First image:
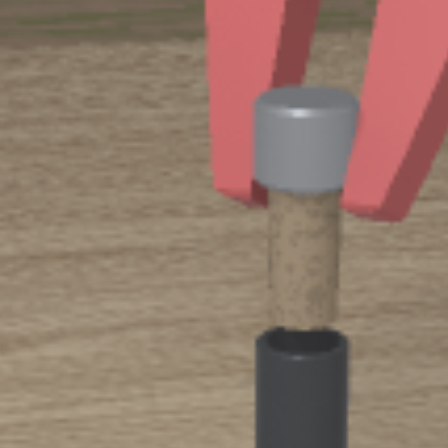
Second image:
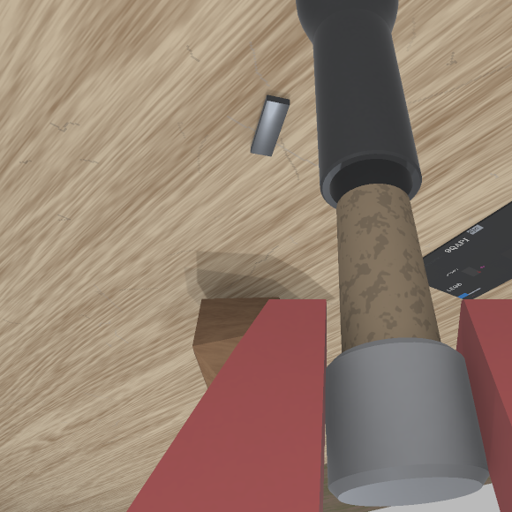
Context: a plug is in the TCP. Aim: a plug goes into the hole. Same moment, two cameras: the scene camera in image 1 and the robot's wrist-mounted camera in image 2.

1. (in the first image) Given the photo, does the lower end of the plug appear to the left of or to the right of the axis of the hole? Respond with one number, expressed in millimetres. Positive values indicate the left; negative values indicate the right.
0.1
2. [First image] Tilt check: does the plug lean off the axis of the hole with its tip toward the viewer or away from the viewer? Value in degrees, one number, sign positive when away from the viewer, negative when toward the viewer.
0
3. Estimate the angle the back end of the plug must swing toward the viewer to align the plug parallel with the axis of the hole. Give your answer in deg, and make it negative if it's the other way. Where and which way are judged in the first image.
0
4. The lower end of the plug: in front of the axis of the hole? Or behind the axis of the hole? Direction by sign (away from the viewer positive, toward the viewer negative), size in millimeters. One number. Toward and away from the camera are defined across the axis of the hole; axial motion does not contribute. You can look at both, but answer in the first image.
0.0
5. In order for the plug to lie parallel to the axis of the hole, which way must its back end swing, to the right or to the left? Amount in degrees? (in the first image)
0°
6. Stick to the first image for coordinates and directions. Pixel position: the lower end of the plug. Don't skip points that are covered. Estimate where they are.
(303, 318)
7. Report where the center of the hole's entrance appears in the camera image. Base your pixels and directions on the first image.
(303, 340)
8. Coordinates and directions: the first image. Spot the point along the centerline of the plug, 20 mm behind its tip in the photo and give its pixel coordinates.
(304, 208)
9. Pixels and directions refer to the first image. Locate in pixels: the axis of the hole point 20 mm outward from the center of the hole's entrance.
(305, 231)
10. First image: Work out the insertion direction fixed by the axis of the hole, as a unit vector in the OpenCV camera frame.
[-0.01, 0.92, 0.40]
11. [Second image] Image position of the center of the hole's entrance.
(371, 187)
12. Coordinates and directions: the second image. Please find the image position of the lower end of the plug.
(373, 207)
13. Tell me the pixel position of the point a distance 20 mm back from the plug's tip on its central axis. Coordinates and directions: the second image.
(388, 326)
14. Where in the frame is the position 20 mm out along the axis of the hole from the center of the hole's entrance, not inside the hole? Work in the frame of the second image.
(385, 298)
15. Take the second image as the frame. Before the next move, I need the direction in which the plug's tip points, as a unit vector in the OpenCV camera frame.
[-0.06, -0.76, 0.65]
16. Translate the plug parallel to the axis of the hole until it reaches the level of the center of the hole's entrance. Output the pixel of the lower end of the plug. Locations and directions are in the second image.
(370, 187)
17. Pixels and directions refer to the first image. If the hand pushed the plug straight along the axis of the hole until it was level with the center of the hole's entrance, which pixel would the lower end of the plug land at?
(302, 339)
